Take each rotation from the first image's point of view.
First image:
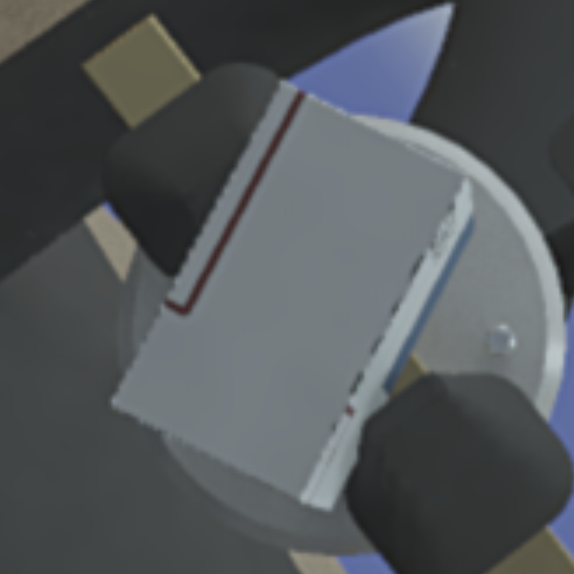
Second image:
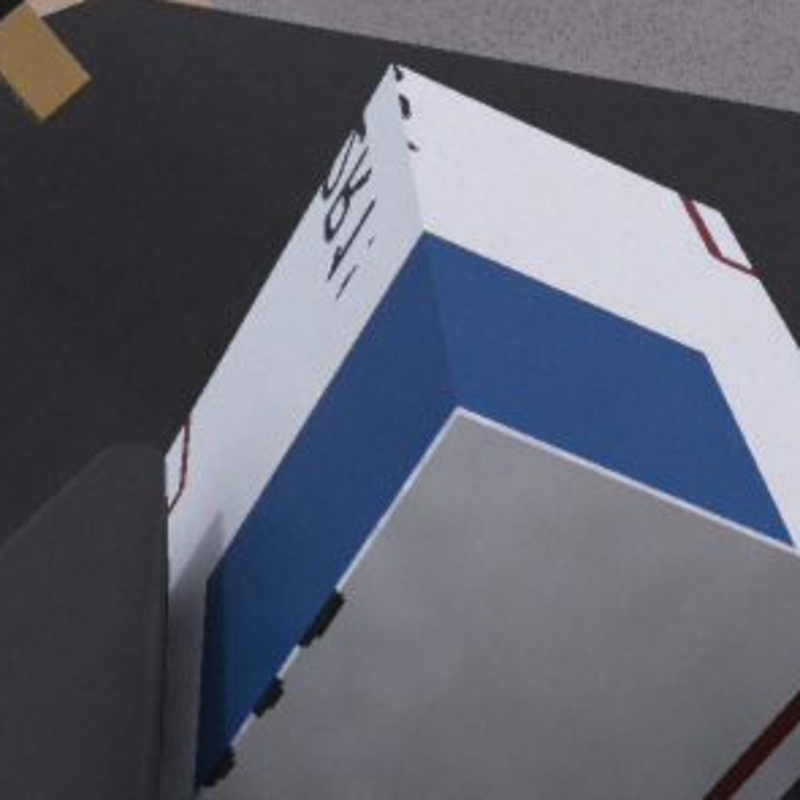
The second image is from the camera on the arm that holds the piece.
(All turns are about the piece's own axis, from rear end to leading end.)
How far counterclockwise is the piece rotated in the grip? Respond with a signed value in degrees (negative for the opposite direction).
25
